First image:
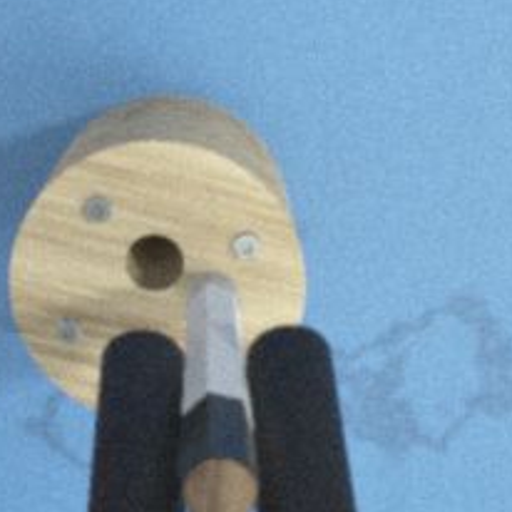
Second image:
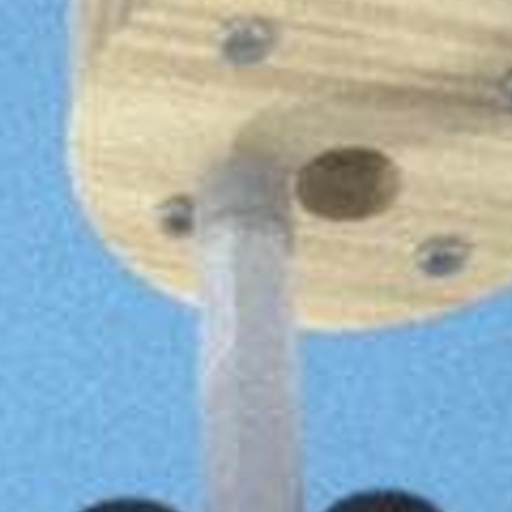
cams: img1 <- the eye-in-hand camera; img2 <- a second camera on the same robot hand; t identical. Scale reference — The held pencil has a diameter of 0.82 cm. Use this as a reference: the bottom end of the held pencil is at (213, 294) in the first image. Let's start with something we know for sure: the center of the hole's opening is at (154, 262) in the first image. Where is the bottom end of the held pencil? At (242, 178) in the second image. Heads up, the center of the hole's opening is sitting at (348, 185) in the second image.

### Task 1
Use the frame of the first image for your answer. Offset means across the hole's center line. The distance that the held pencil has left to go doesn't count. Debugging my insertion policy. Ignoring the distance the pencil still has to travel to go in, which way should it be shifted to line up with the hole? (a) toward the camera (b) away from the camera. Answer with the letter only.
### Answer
a
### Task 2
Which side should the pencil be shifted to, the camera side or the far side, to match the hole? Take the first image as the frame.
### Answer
The camera side, 3.5 mm.
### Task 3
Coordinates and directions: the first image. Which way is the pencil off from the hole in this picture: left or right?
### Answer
right
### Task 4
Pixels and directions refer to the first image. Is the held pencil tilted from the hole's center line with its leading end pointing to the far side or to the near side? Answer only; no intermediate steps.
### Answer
far side
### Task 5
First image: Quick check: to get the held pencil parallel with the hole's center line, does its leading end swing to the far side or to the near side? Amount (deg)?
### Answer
near side, 2.3°
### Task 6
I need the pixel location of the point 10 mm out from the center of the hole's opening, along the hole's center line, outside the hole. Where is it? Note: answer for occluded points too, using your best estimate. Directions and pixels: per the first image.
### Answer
(151, 281)
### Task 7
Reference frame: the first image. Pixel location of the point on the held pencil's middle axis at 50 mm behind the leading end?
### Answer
(217, 405)
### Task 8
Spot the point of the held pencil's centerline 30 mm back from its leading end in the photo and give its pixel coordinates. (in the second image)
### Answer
(252, 475)
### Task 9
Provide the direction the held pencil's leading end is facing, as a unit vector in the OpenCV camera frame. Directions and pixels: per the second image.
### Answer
[-0.01, -0.83, 0.56]
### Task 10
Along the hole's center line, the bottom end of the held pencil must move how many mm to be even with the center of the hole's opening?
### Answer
2.9 mm
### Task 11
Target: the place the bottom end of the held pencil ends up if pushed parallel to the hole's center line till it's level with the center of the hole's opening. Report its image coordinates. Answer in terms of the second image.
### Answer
(241, 152)
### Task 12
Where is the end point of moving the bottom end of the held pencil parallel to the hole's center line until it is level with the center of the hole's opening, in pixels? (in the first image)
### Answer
(213, 288)
